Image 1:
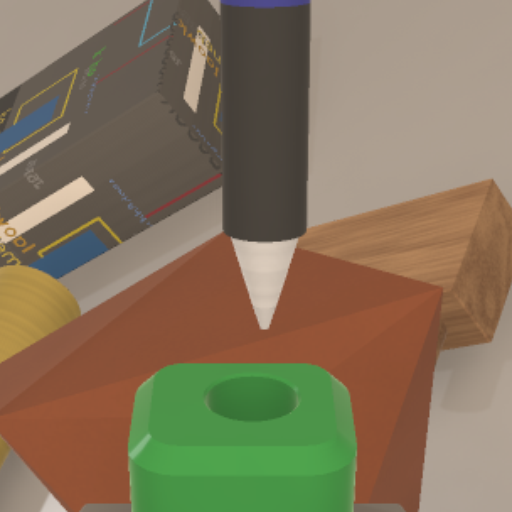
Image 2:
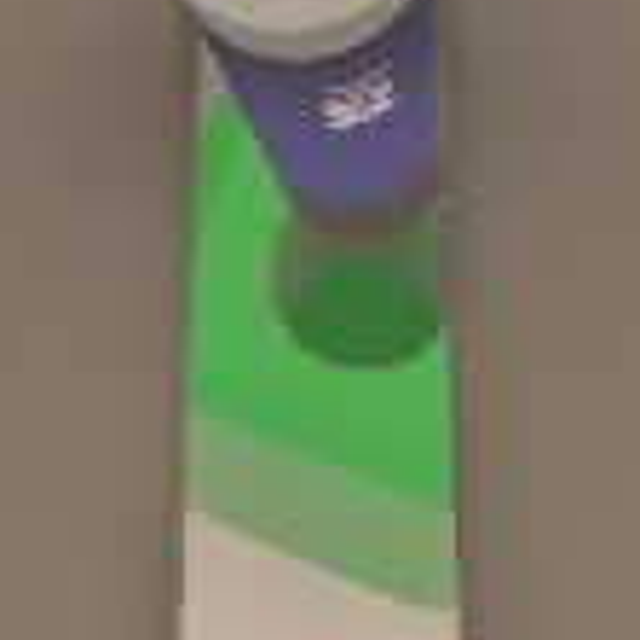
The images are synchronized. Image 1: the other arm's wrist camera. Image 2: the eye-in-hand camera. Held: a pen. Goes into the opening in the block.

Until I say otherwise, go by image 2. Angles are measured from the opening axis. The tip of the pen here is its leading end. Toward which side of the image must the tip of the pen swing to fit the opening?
Left
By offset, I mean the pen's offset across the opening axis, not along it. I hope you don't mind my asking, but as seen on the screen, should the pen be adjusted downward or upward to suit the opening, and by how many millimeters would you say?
Downward, 3 mm
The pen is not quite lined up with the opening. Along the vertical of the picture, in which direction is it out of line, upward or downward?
Upward
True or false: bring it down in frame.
True
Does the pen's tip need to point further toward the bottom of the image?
Yes
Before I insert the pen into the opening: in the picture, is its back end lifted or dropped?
Dropped
